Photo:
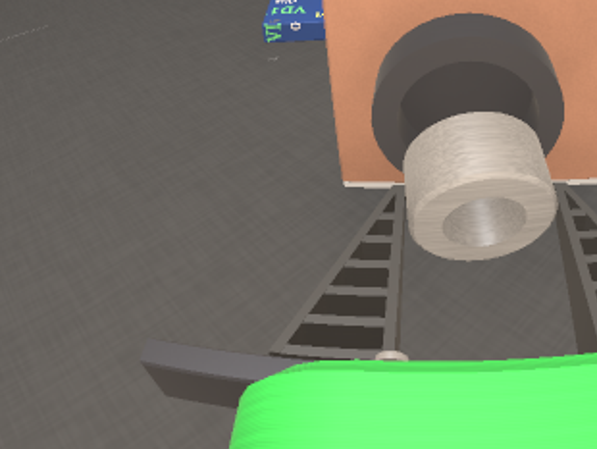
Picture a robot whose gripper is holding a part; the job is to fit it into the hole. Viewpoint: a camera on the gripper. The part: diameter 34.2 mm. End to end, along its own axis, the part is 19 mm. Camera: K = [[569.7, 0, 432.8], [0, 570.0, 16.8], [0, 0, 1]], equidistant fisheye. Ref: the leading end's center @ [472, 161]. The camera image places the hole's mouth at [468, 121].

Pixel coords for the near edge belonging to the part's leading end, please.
[469, 112]

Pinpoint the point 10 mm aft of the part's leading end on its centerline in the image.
[478, 193]

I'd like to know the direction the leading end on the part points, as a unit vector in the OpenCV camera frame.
[-0.10, -0.56, 0.82]

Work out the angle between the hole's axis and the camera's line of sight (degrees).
37

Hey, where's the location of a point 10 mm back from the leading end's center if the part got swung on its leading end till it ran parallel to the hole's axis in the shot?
[475, 189]

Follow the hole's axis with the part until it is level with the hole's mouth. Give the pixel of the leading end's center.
[470, 136]

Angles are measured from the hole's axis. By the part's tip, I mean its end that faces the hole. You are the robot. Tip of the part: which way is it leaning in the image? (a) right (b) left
b

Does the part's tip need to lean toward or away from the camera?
It needs to lean away from the camera.

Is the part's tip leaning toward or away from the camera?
It's leaning toward the camera.

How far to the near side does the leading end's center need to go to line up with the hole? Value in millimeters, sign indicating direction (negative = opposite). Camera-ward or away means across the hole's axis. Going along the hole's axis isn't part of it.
4.9

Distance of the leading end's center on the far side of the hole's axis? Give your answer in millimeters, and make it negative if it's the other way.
4.9
